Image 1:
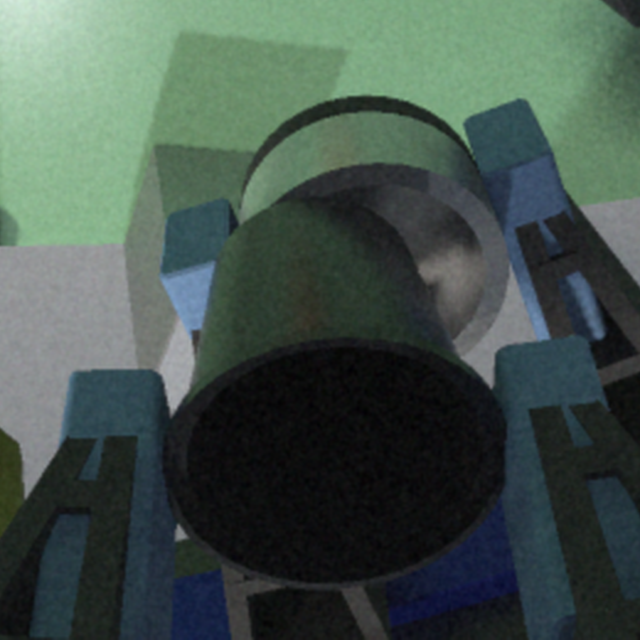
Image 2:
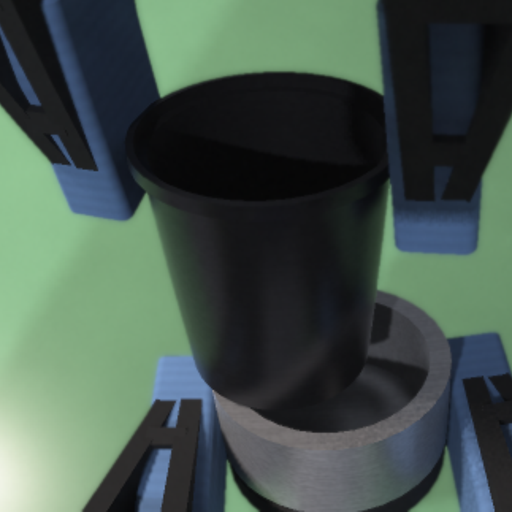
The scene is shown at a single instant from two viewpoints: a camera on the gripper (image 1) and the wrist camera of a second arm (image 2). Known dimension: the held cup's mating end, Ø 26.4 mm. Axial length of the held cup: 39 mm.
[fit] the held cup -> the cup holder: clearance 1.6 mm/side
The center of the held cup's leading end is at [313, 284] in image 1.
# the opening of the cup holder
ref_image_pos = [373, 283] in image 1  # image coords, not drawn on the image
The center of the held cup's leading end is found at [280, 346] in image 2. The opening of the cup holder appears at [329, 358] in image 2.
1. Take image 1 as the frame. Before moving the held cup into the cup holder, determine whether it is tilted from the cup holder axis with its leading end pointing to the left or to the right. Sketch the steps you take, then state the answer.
Leading end at [313, 284]
30 mm back along its center line: [331, 424]
If it were straight, that would be at [321, 425]
The difference has a component of 9.7 px to the right
At about 9.4 px/mm, that's 9.7 / 9.4 = 1.0 mm
Its tail end leans asin(1.0 / 30) = 2° that way, so its leading end points to the left
Final answer: left
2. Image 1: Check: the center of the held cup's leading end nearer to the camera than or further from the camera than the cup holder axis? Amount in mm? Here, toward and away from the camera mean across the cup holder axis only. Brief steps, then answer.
Image 1: leading end at [313, 284], cup holder at [373, 283]
Image 2: leading end at [280, 346], cup holder at [329, 358]
Let g be the gap along the axis, d the offset away from image 1's camera, and s the offset to the right in image 1
s ≈ -7.7 mm
In image 1 it looks -0.8 mm out along the axis: 0.53 g + 0.85 d + 0.04 s = -0.8
In image 2 it looks 2.4 mm out along the axis: 0.7 g - 0.69 d - 0.17 s = 2.4
Solving: g = 0.6 mm, d = -1.0 mm
Final answer: 1.0 mm nearer
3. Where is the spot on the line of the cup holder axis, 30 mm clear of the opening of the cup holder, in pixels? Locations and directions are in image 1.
[393, 421]
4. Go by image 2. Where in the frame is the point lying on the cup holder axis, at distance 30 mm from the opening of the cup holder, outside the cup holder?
[317, 195]
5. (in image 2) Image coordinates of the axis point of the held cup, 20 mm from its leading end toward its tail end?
[273, 245]
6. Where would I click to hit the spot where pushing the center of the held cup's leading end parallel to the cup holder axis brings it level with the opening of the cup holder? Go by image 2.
[281, 349]
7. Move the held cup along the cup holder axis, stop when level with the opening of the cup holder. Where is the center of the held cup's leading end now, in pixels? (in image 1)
[313, 282]
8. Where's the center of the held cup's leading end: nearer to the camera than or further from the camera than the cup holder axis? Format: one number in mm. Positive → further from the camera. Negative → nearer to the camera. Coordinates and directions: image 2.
3.1
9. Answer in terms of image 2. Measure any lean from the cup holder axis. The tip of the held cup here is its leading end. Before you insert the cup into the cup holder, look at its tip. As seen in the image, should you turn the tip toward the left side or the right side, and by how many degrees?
The right side, 2 degrees
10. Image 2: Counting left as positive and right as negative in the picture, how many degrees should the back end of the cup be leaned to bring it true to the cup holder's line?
2°
